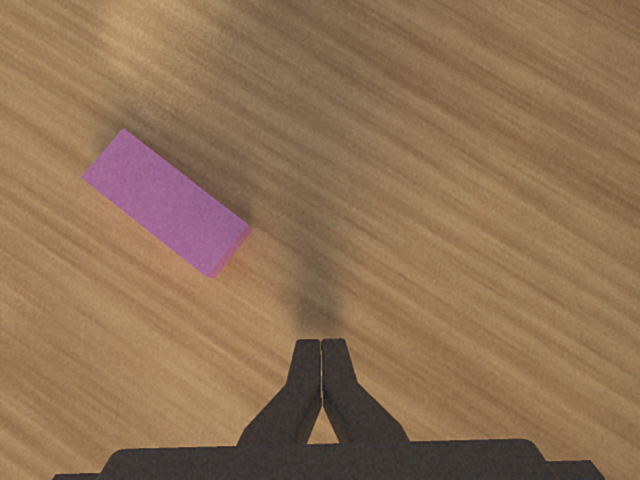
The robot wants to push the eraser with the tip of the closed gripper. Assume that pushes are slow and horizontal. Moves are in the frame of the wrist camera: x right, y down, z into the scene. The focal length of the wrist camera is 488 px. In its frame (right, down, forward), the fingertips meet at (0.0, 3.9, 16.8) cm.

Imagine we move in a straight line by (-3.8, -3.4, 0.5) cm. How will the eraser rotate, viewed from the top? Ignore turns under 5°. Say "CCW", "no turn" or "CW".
no turn
